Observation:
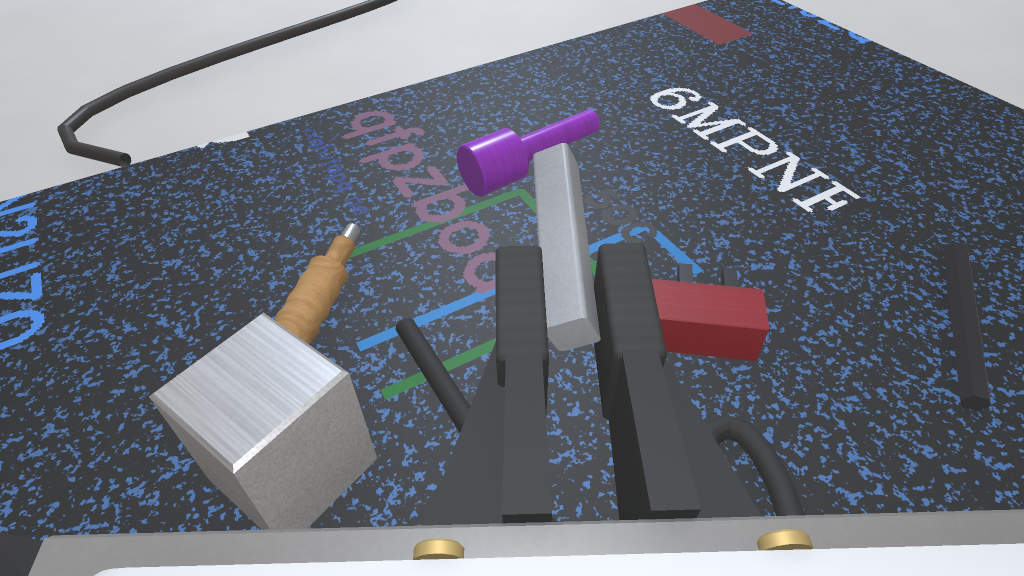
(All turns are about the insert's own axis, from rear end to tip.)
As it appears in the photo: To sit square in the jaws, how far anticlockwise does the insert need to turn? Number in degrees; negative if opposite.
-24
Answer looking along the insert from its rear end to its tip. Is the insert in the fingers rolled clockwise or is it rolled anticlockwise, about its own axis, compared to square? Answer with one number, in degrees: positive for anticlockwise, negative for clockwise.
24
